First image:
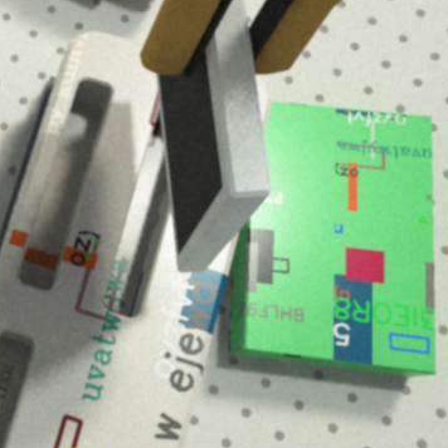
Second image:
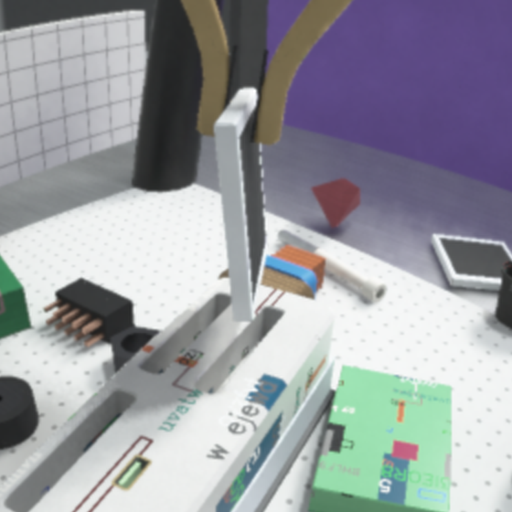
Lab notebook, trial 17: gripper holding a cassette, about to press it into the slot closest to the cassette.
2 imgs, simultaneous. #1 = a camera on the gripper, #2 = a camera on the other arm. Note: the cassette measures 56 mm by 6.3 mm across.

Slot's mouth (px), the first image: (150, 206)
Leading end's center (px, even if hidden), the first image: (178, 156)
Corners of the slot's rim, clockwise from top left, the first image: (161, 99), (196, 109), (138, 320), (101, 308)
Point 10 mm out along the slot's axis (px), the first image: (159, 197)
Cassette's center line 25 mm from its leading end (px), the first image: (194, 118)
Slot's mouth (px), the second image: (242, 345)
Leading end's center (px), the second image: (252, 282)
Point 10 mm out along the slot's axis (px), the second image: (243, 322)
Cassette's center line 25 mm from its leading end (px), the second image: (247, 217)
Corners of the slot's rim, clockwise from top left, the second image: (264, 304), (285, 310), (215, 394), (191, 386)
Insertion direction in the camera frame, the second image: [-0.02, 0.77, 0.64]
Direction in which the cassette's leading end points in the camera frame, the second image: [0.08, 0.79, 0.60]
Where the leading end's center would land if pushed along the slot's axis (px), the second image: (250, 335)
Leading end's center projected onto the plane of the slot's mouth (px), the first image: (156, 182)

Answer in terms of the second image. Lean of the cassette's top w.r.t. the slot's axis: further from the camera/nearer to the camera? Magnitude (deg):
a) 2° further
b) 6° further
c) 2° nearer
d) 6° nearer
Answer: a

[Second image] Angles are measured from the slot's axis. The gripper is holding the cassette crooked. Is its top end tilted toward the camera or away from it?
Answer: away

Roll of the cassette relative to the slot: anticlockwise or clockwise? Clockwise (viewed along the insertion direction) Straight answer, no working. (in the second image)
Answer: Anticlockwise

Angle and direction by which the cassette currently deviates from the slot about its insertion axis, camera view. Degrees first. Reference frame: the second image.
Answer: 20° counterclockwise

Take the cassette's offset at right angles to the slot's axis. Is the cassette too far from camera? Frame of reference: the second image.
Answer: Yes

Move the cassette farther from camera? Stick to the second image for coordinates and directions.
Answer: No

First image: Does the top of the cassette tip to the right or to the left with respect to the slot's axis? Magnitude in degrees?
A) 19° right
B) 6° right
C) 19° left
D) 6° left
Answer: D

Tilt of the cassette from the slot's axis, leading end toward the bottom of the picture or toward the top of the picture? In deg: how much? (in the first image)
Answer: 2° down
